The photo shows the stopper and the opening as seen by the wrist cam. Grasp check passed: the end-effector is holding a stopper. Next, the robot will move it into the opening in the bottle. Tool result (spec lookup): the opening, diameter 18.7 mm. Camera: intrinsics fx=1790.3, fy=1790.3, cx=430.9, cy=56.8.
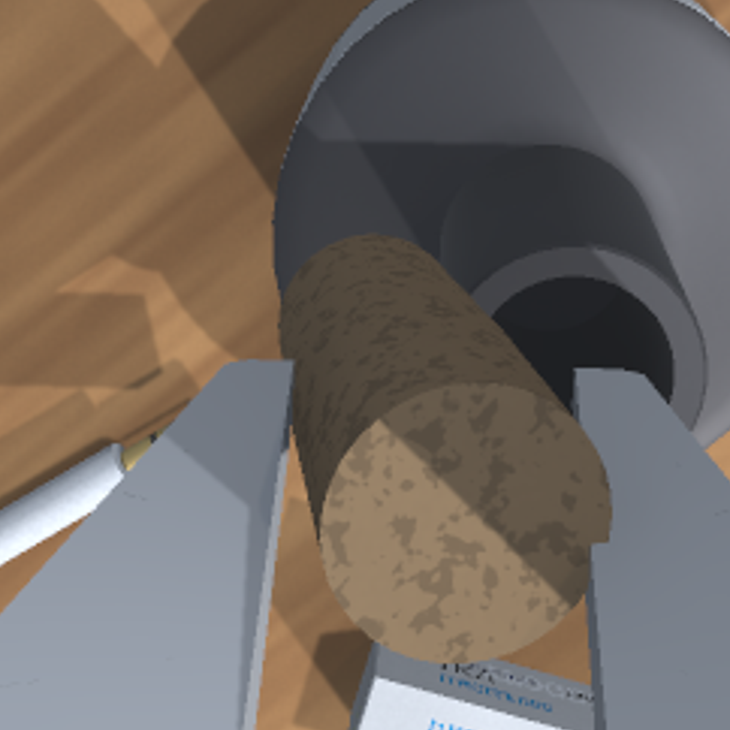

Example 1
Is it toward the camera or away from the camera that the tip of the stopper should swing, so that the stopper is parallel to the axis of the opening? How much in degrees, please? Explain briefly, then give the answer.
If it were straight, the stopper would be seen about 18° from end-on
It's seen about 20° from end-on
Its tail end leans 20 - 18 = 2° away from the camera, so its tip points toward the camera
=> away, 2 degrees

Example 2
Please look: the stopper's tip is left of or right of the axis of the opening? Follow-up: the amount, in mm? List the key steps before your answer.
Tip at (369, 322), opening at (572, 374)
Gap along the axis ≈ 6.0 mm
Pushed straight in, it lands at (371, 302)
Its miss has a component of 197.8 px left
Scale that way ≈ 10.93 px/mm
Offset = 197.8 / 10.93 = 18.1 mm
=> left, 18.1 mm

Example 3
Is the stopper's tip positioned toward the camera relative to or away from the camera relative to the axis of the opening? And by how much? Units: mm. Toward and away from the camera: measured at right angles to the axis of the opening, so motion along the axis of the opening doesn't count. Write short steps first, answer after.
Tip at (369, 322), opening at (572, 374)
Gap along the axis ≈ 6.0 mm
Pushed straight in, it lands at (371, 302)
Its miss has a component of 79.8 px toward the camera
Scale that way ≈ 10.51 px/mm
Offset = 79.8 / 10.51 = 7.6 mm
=> toward, 7.6 mm
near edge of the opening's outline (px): (569, 276)
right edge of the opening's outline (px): (674, 370)
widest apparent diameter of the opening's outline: 204 px
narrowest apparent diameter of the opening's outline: 193 px
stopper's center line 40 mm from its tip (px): (462, 512)
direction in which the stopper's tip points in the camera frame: [-0.19, -0.17, 0.97]
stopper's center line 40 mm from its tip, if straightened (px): (342, 508)
